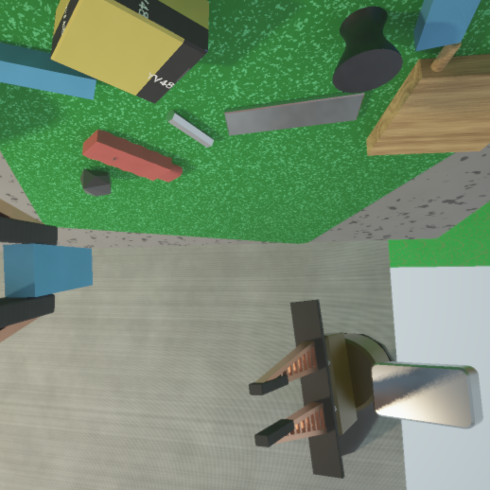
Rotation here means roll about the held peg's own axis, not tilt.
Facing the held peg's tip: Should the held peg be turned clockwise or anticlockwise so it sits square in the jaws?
Anticlockwise
